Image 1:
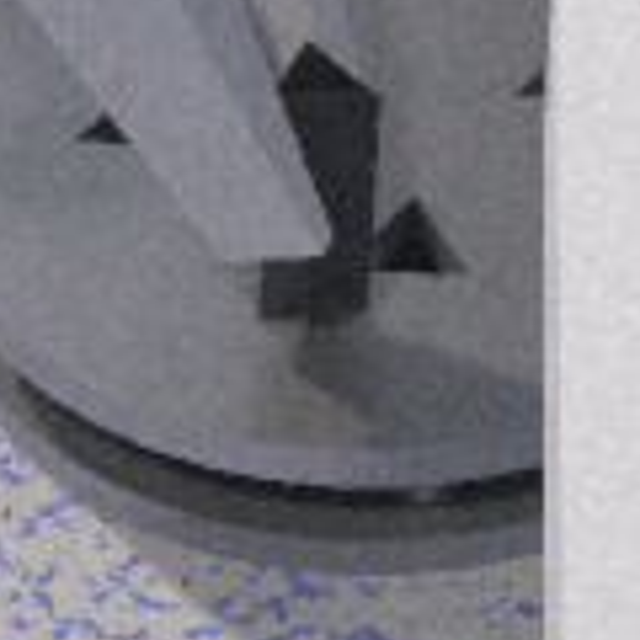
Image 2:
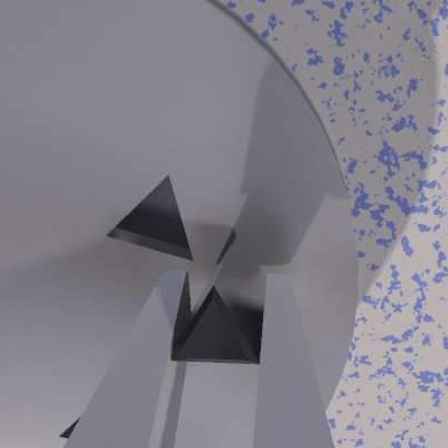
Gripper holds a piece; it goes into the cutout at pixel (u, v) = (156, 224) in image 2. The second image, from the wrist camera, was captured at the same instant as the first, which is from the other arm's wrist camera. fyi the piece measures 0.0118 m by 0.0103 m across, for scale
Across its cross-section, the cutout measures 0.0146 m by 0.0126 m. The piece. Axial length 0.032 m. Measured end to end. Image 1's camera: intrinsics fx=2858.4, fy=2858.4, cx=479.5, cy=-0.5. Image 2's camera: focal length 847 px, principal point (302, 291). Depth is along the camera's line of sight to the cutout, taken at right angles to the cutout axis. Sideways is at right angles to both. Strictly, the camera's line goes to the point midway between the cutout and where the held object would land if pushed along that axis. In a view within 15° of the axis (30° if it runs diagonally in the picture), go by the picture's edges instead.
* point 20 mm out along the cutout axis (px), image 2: (131, 261)
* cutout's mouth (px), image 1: (408, 246)
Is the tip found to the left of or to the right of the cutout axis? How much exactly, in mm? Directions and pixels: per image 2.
right, 15.1 mm
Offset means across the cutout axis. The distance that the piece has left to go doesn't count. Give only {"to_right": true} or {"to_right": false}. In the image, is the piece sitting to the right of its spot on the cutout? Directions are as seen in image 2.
{"to_right": true}
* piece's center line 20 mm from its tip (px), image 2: (224, 310)
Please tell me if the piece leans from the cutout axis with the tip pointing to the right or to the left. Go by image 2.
right
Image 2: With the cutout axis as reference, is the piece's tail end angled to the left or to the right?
left
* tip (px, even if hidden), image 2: (239, 271)
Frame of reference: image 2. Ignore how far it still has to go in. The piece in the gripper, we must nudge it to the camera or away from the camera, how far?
To the camera, 1.0 mm.
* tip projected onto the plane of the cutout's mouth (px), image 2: (240, 267)
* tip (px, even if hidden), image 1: (308, 300)
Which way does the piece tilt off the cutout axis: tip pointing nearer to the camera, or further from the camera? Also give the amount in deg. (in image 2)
further, 2 deg
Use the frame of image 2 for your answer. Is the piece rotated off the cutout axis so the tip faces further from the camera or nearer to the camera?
further
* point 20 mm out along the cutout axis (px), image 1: (408, 111)
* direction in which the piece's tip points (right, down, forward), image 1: [-0.07, 0.78, 0.62]
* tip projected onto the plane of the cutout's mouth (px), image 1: (308, 314)
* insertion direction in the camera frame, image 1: [-0.02, 0.78, 0.63]
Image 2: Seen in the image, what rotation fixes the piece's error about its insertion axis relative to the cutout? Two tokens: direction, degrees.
clockwise 15
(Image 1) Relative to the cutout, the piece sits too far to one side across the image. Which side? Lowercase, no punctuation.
left
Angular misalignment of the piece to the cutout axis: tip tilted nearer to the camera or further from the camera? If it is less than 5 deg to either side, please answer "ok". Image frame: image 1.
ok
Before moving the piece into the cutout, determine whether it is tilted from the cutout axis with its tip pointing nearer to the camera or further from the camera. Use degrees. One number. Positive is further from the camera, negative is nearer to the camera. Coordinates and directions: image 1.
-1
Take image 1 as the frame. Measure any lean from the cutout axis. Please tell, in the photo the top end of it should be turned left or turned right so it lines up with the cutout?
left
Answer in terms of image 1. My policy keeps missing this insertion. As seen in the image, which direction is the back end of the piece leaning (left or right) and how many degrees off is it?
Right, 3 degrees
